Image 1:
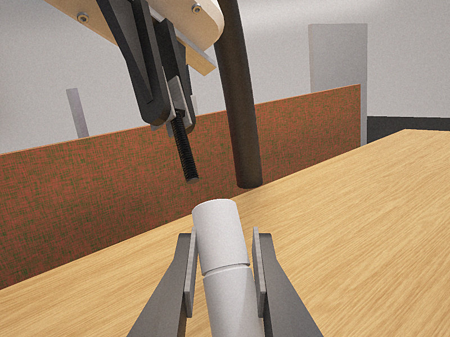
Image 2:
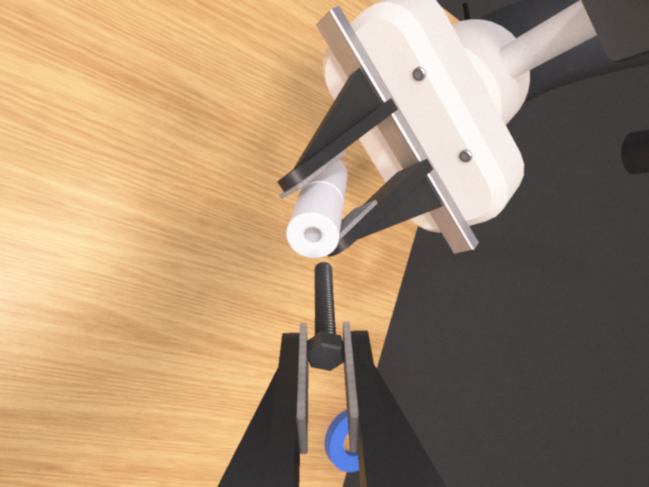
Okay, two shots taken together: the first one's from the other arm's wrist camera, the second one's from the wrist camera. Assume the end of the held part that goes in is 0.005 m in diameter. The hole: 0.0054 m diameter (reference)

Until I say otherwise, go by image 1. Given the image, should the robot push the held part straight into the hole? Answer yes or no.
No. Tilt the held part's rear end 4.7 degrees to the right and 5.1 degrees further from the camera, pivoting on its tip. Move the held part 5 mm to the right and 1 mm further from the camera. Then slide it straight in.
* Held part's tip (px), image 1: (193,181)
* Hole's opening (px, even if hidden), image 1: (213,207)
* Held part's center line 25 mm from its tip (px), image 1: (177,122)
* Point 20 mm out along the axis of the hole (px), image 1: (203,157)
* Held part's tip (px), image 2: (323,268)
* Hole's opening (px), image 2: (312,236)
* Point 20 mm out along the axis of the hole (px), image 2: (302,278)
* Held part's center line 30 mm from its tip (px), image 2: (325,351)
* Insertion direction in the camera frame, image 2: [0.10, -0.53, 0.84]
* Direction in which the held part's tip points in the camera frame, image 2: [-0.02, -0.55, 0.84]
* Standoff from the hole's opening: 10 mm
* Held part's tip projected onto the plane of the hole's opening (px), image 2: (326,247)
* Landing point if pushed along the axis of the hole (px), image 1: (197,209)
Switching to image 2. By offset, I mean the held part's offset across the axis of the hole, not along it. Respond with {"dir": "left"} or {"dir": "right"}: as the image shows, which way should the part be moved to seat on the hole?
{"dir": "left"}
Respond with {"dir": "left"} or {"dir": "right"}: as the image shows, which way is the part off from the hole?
{"dir": "right"}
